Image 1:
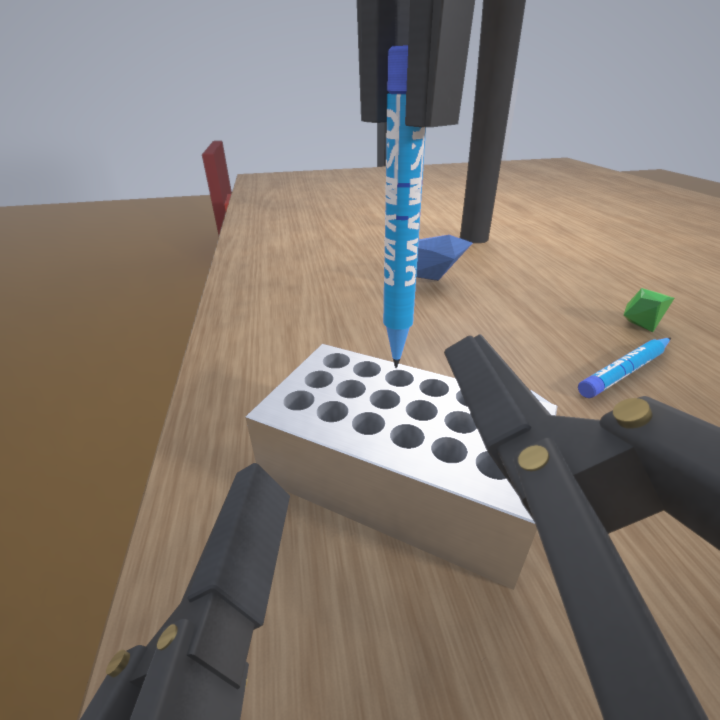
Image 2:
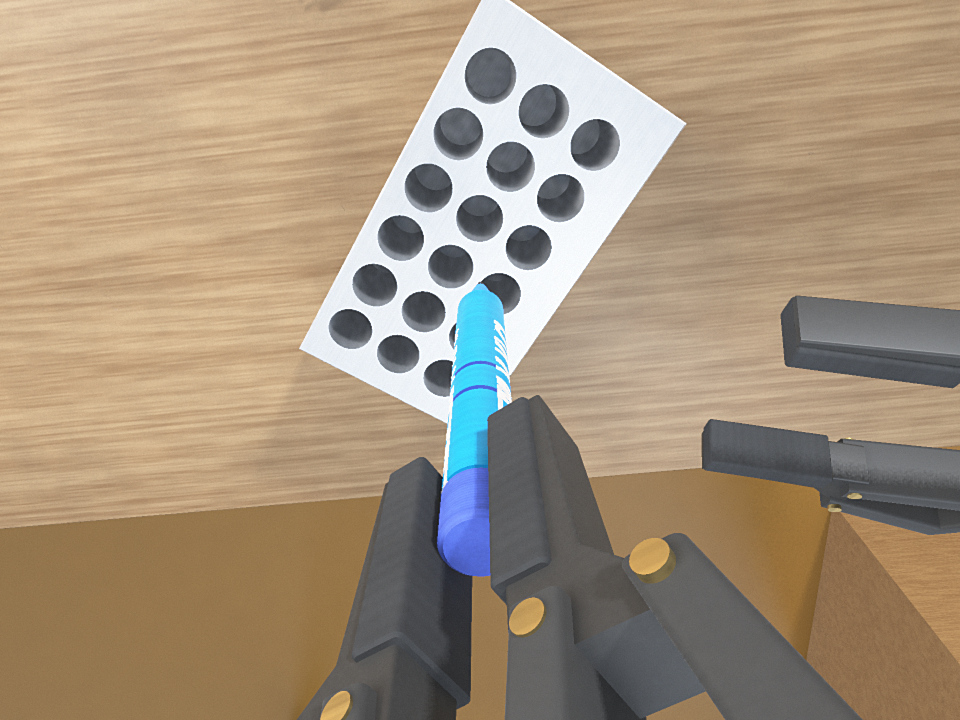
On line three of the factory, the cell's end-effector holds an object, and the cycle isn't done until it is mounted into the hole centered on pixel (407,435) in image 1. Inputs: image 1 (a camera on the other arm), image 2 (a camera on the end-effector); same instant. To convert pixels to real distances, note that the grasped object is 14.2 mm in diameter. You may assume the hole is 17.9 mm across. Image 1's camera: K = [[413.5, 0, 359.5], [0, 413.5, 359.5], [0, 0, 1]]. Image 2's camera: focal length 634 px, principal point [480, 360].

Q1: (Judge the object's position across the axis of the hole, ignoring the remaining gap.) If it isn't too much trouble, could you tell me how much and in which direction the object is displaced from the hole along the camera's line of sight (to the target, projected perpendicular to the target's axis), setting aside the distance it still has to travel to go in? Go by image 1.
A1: 17.5 mm away from the camera
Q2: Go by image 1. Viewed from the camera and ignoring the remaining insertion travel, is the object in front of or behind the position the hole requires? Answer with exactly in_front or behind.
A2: behind
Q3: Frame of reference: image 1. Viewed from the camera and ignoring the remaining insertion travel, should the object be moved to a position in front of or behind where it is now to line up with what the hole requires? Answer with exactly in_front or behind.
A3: in_front
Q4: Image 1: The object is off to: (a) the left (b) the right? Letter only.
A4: a
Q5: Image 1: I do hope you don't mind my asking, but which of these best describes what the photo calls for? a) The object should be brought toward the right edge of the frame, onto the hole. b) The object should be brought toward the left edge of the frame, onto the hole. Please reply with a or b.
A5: a
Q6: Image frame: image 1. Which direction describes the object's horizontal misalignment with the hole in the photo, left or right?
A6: Left
